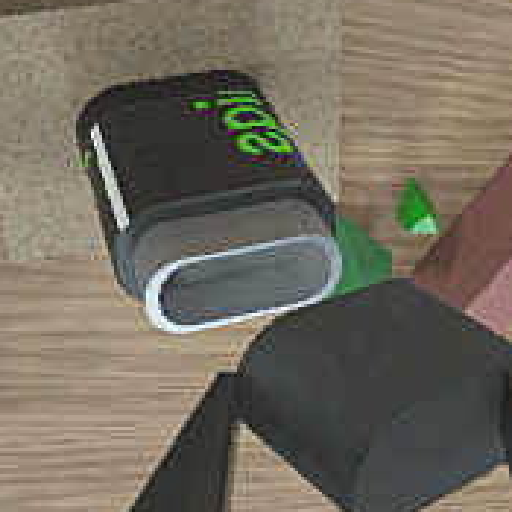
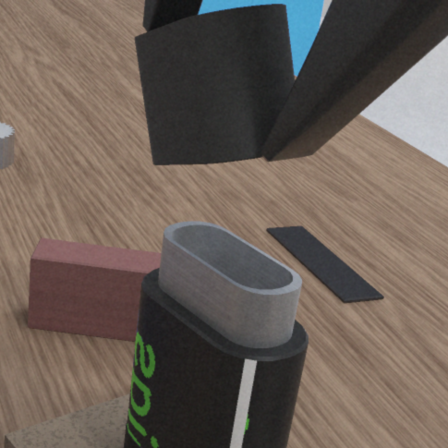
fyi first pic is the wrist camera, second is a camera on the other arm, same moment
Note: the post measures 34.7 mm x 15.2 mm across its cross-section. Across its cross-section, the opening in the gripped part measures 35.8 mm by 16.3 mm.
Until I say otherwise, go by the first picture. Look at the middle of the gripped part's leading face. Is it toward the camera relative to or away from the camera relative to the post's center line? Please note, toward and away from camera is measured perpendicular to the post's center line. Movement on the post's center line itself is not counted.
away

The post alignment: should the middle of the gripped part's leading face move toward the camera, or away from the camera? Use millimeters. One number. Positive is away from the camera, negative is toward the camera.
-5.8

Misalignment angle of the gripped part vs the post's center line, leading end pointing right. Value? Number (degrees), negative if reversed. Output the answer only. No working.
-21.3

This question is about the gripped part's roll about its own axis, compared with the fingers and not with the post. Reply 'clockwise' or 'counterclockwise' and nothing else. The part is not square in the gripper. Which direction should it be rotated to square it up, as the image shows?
counterclockwise

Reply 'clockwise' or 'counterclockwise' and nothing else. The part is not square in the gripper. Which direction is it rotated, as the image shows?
clockwise

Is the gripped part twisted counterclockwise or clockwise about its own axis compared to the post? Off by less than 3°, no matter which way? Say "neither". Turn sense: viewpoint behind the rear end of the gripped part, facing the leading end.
clockwise

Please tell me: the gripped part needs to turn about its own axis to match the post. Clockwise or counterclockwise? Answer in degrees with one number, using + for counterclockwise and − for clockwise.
11.5
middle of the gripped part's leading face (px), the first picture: (332, 349)
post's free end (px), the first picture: (246, 283)
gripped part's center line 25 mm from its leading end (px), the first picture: (447, 433)
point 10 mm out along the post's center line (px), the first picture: (263, 319)
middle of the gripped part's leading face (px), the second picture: (223, 157)
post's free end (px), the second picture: (230, 255)
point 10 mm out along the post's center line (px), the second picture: (237, 210)
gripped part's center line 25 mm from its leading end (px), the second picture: (207, 31)
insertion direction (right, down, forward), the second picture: [-0.10, 0.89, 0.45]
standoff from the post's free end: 17.5 mm
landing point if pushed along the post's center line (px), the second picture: (212, 234)
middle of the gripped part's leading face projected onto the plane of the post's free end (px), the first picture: (299, 286)
